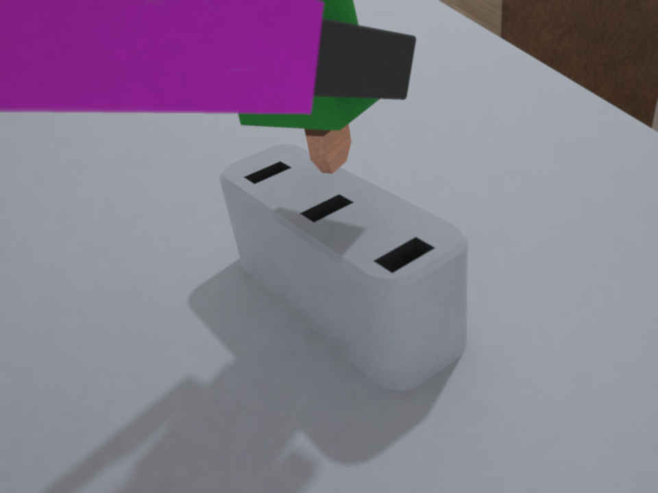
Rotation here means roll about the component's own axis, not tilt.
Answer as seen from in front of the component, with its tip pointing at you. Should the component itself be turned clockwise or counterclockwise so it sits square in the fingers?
Counterclockwise

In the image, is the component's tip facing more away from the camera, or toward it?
Away
